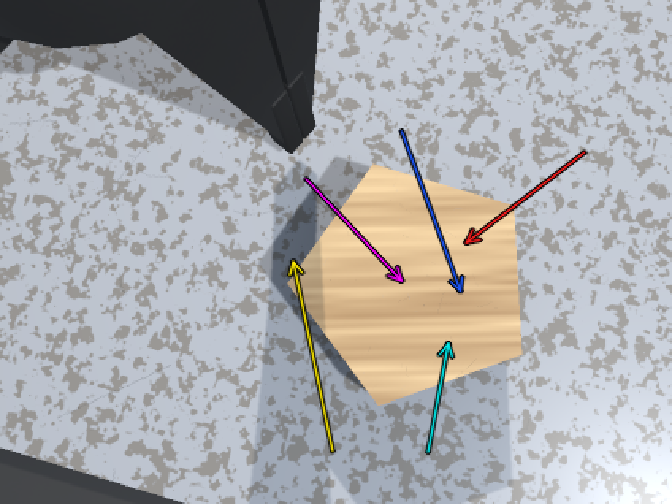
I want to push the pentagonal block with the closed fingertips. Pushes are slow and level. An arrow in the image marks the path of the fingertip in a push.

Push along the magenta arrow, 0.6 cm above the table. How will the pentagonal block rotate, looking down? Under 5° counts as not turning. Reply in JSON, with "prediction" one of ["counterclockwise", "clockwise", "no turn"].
{"prediction": "no turn"}
